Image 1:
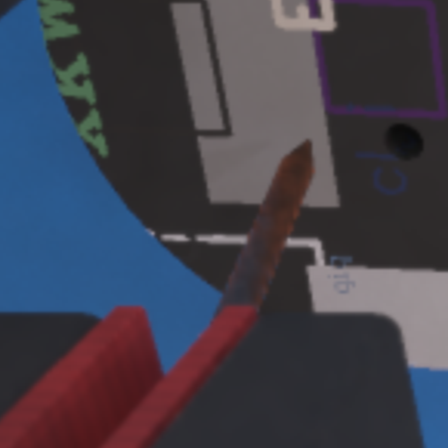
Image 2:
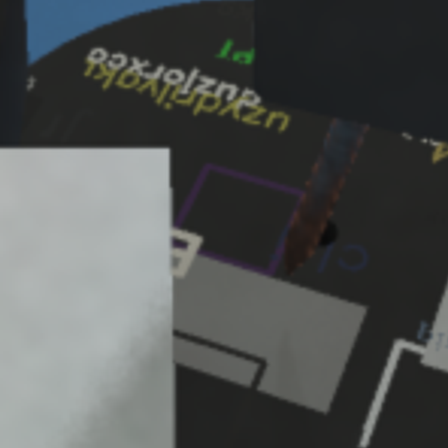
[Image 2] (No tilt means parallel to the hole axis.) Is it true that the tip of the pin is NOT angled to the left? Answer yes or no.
no
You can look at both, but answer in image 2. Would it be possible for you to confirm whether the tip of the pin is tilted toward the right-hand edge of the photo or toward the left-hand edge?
It is tilted toward the left-hand edge.
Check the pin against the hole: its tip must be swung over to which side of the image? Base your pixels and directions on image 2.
Right
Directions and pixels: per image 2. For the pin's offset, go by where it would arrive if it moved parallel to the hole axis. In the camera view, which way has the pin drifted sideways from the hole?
To the left
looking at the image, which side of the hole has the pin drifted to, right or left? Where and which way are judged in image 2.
left
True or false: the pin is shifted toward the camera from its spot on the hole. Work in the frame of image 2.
True
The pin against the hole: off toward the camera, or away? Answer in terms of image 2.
toward the camera
